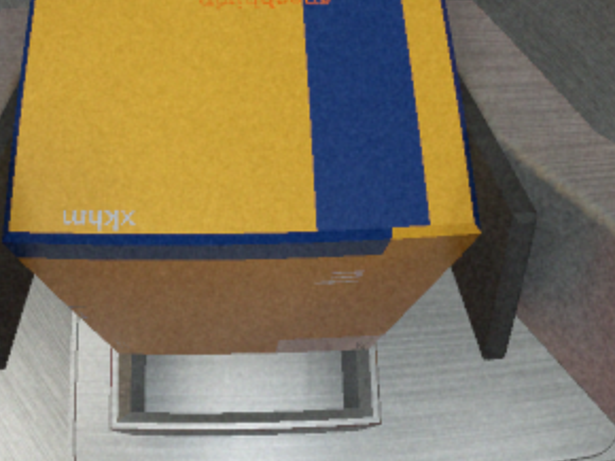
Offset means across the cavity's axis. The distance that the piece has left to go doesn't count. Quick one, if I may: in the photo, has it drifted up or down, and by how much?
Up, 2.8 mm
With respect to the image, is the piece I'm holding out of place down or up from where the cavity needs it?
up
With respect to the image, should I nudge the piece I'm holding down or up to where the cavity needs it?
down
